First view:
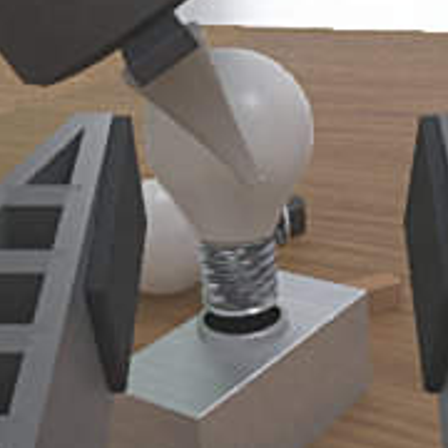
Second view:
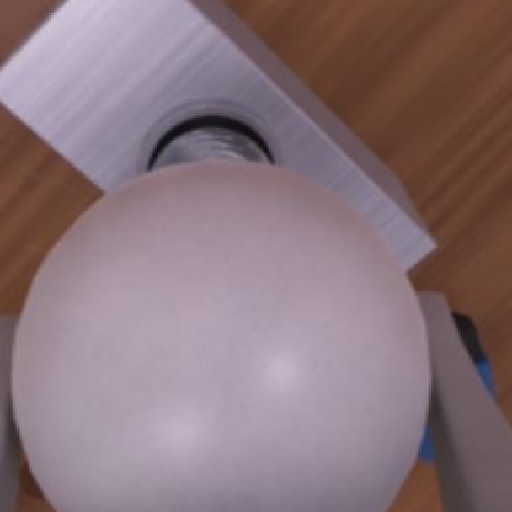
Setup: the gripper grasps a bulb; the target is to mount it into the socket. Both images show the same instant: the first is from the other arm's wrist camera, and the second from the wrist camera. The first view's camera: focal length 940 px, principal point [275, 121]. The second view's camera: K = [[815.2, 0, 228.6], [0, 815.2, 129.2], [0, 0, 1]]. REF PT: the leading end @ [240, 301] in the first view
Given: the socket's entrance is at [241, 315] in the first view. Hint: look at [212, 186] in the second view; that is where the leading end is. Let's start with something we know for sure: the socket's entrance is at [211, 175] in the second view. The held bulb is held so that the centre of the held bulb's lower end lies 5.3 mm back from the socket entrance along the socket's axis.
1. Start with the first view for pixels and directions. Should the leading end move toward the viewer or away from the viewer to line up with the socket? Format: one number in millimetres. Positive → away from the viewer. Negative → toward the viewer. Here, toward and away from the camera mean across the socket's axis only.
0.0
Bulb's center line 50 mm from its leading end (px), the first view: [230, 157]
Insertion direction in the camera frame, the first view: [0.06, 0.97, 0.25]
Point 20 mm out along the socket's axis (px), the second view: [213, 218]
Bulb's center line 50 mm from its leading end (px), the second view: [219, 327]
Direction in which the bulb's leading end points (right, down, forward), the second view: [-0.04, -0.34, 0.94]
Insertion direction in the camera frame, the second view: [-0.04, -0.34, 0.94]
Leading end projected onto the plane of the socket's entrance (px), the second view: [211, 175]
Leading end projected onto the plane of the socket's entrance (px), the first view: [241, 315]
